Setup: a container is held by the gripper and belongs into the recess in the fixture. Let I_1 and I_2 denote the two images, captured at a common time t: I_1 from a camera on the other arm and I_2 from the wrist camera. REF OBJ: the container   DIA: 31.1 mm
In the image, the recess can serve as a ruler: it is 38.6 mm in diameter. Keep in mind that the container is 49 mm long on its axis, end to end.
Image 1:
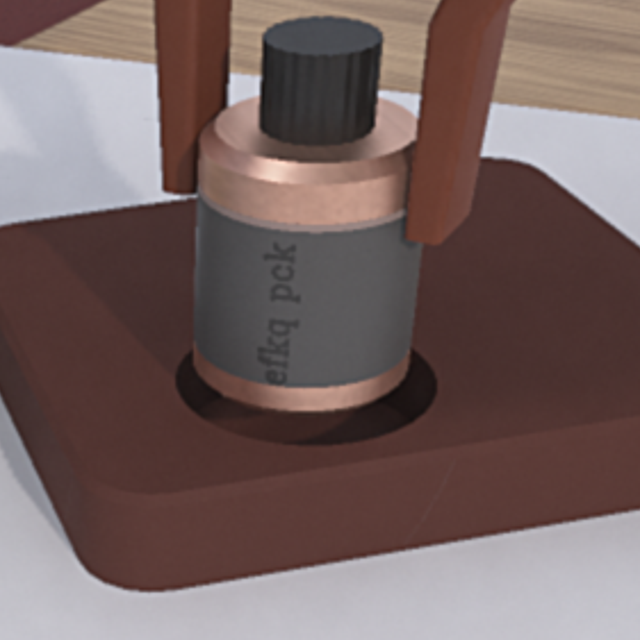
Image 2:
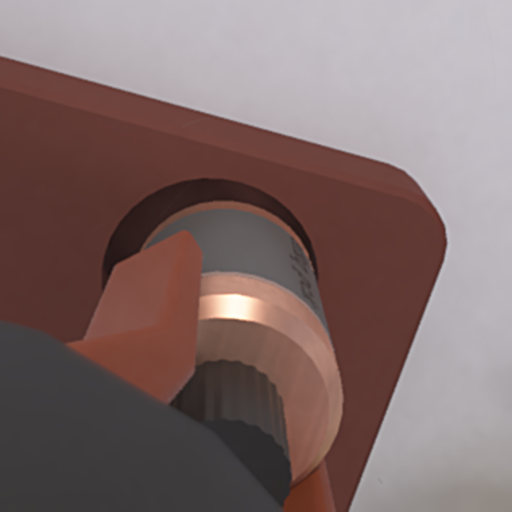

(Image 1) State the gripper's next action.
It's lined up and straight, so slide it straight in.
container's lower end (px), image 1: (298, 369)
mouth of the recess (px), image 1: (304, 379)
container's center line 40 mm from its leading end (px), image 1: (317, 104)
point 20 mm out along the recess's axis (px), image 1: (313, 255)
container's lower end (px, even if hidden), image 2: (223, 281)
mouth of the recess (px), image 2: (209, 281)
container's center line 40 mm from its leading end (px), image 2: (223, 426)
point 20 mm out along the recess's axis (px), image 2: (207, 340)
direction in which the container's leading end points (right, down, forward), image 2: [0.00, -0.23, 0.97]
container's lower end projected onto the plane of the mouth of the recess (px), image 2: (223, 273)
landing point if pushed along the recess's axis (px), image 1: (297, 387)

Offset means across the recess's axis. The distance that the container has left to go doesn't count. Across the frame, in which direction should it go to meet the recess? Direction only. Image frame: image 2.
left

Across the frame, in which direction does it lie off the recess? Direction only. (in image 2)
right
